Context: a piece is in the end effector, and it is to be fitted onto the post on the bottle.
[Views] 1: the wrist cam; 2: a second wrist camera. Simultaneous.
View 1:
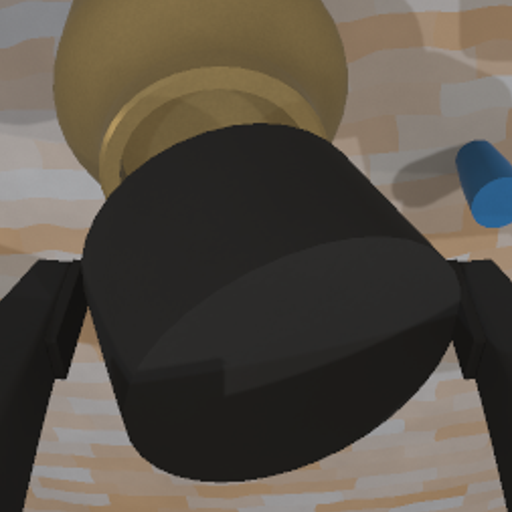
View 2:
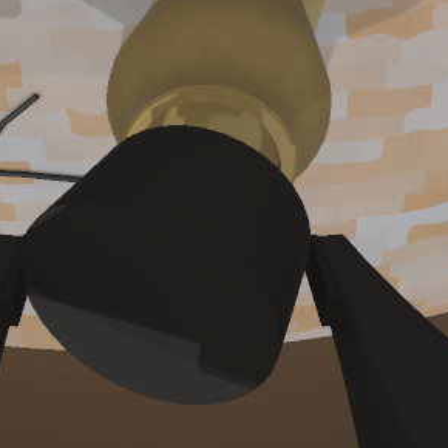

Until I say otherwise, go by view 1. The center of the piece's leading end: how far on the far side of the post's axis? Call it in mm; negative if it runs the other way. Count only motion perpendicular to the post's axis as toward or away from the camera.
-0.3
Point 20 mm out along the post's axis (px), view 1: [227, 234]
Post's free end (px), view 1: [216, 173]
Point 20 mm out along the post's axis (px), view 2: [199, 212]
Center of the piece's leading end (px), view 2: [196, 227]
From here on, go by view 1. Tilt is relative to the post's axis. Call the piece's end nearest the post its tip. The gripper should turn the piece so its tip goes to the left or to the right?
So the tip goes to the right.
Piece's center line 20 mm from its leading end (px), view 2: [160, 284]
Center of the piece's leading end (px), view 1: [230, 252]
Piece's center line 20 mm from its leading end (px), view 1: [277, 331]
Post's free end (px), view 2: [207, 167]
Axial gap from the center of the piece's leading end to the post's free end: 25.2 mm
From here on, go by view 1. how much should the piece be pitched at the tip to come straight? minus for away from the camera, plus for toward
-3°
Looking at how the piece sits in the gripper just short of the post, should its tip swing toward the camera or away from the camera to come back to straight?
Its tip should swing 3° away from the camera.
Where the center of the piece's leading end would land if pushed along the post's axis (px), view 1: [216, 172]
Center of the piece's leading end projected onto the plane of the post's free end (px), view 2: [207, 168]
